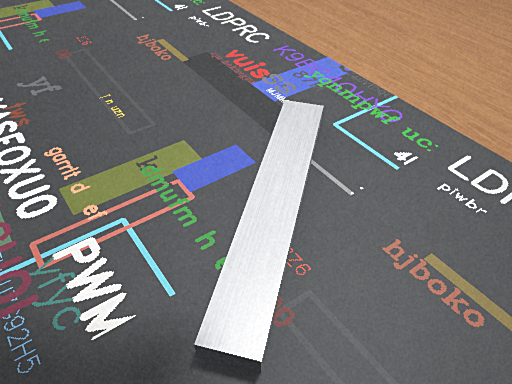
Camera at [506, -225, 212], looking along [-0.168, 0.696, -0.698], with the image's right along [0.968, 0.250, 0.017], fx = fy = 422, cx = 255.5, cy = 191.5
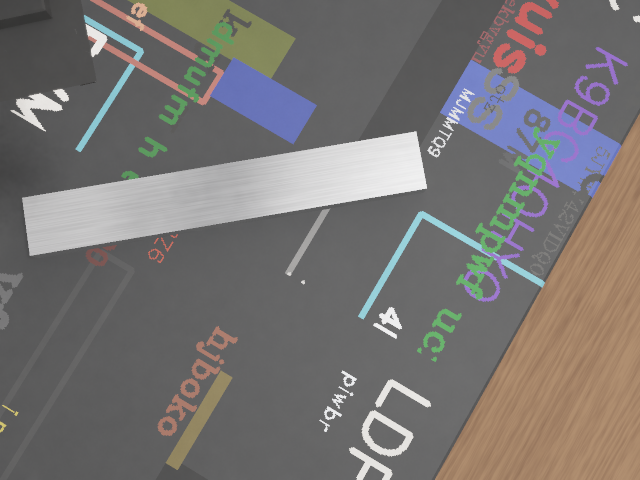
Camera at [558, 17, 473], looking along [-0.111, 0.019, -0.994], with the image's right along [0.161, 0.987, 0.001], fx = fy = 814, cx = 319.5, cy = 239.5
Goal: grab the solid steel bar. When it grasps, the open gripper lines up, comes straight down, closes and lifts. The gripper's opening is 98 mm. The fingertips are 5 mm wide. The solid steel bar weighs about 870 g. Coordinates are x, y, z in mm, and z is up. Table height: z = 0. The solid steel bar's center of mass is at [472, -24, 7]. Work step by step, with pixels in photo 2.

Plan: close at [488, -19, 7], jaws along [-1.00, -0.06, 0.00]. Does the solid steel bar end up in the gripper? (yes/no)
Open fingertips: [221, 140] and [256, 304]
Their height above the table: 7 mm
Way in: clear.
The fingers overlap it by 8 mm from their tips.
Width at the pads: 33 mm
Once gripped, the pads press on it head-on.
Weight: about 870 g
Center of mass: [226, 195], 4 mm horizontally from the middle of where it's gripped
The pads can hold that.
Answer: yes
